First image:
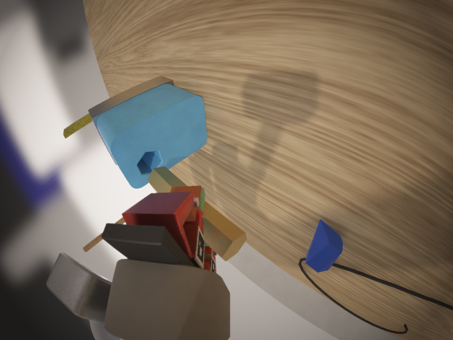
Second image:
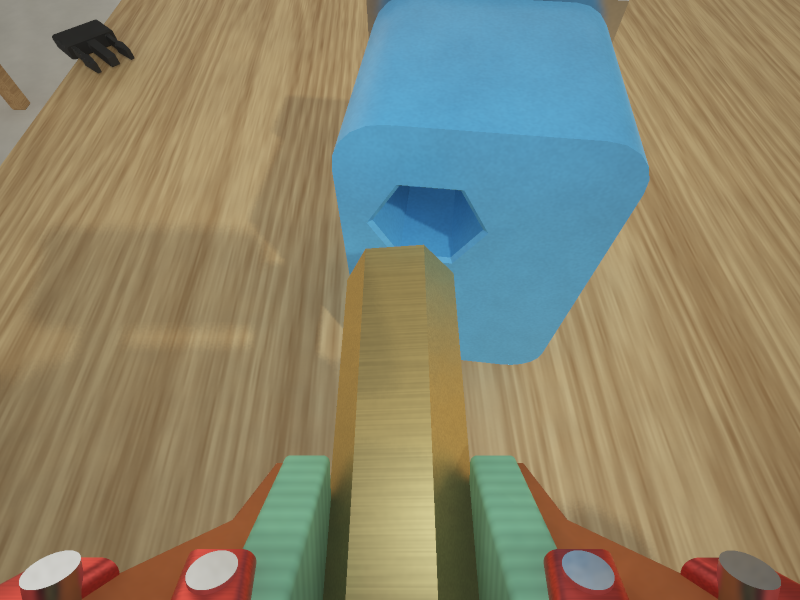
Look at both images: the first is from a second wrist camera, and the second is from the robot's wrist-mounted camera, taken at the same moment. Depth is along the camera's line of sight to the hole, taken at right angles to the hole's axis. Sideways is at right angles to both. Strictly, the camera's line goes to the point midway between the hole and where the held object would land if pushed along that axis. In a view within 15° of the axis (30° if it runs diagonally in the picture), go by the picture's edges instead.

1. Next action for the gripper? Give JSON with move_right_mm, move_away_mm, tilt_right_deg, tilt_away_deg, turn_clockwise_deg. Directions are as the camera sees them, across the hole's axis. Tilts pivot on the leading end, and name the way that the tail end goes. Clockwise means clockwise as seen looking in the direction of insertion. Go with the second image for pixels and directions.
{"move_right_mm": 4.3, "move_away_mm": 1.6, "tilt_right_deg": -7, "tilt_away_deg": 0, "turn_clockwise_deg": 6}
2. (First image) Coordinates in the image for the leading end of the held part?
[158, 177]
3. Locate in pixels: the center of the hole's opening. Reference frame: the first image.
[150, 163]
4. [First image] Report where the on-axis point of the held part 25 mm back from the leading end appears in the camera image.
[174, 193]
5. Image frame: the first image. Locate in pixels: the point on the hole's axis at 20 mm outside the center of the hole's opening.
[161, 175]
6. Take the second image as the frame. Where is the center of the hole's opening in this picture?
[426, 228]
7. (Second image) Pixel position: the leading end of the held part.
[399, 276]
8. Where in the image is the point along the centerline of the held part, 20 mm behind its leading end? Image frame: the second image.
[399, 369]
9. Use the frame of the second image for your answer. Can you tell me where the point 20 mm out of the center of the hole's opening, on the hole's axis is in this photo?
[418, 303]
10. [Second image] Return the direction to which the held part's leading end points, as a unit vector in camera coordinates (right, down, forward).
[0.00, -0.84, 0.54]
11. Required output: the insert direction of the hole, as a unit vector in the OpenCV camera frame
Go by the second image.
[0.12, -0.83, 0.54]
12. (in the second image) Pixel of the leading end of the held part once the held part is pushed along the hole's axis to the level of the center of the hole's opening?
[408, 220]
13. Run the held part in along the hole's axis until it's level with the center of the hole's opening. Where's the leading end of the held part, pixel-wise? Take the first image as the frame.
[150, 167]
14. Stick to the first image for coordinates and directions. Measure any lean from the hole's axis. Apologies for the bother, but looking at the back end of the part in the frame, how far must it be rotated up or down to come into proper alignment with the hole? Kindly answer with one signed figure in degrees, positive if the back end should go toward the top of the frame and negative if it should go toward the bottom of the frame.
-2°
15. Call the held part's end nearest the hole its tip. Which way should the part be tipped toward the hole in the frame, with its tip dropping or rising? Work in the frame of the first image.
rising
